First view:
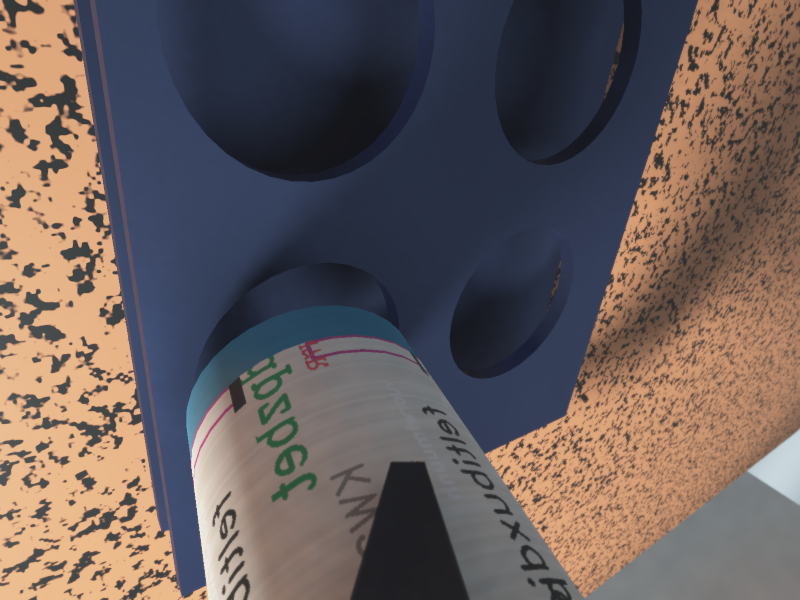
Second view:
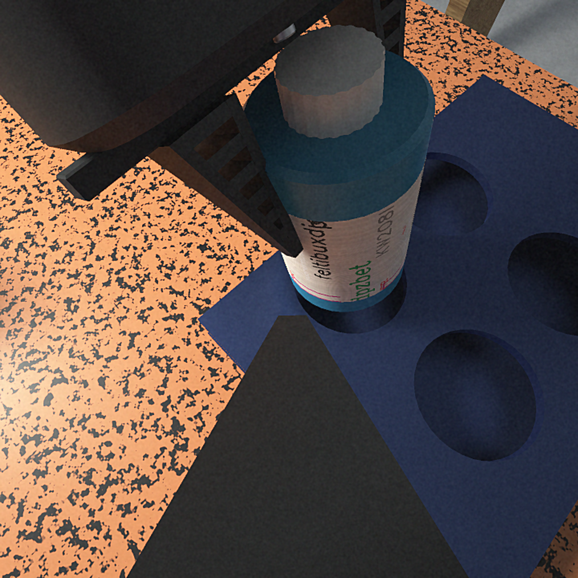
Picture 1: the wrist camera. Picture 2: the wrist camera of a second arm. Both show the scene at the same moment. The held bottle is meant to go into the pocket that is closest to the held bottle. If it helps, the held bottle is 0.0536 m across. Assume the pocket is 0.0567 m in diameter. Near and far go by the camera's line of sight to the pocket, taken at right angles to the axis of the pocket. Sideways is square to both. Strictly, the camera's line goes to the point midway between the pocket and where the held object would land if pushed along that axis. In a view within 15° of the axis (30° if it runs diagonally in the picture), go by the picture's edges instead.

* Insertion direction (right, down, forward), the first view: [-0.56, -0.43, 0.71]
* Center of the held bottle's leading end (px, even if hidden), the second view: (344, 261)

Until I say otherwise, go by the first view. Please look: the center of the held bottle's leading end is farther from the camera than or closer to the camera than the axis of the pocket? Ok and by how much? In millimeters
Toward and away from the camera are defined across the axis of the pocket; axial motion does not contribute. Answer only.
Closer, 2.8 mm
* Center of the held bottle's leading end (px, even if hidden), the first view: (307, 395)
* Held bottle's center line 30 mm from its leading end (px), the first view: (348, 499)
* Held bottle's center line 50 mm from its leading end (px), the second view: (338, 190)
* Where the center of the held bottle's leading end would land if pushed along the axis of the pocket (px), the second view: (341, 271)
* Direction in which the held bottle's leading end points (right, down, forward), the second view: [0.18, 0.44, 0.88]
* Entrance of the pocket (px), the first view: (308, 364)

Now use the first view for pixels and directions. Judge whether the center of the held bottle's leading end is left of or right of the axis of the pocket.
Left

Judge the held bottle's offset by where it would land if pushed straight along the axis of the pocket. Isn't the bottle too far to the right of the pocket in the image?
No
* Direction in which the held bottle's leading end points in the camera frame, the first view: [-0.40, -0.53, 0.75]

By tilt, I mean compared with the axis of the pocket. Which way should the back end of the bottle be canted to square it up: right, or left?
It should be canted right.

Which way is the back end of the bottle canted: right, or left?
It's canted left.
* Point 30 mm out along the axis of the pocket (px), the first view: (368, 436)
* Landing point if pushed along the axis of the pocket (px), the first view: (287, 370)
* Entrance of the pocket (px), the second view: (349, 278)
